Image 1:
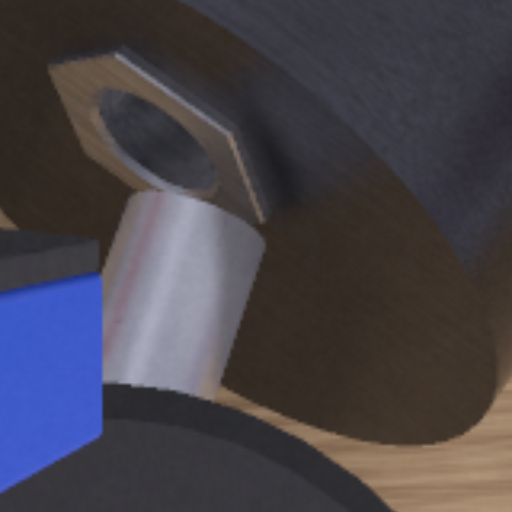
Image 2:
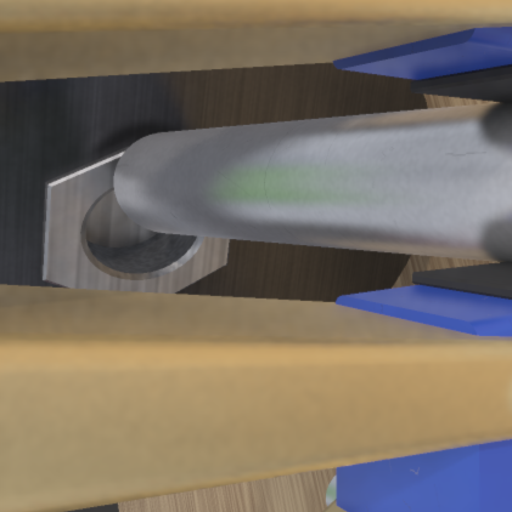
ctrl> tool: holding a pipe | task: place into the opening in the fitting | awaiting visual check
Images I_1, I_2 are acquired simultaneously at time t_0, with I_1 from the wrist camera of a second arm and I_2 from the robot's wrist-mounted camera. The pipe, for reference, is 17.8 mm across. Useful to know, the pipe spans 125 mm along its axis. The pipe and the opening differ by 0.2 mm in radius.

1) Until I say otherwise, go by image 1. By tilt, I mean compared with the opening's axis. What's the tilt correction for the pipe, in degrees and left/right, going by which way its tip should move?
18° right
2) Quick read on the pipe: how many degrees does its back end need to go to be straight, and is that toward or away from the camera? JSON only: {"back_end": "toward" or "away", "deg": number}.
{"back_end": "toward", "deg": 4}
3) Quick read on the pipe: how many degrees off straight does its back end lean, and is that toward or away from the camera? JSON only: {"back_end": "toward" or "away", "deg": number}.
{"back_end": "away", "deg": 4}
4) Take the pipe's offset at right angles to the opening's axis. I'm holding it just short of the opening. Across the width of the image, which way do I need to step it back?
To the left.
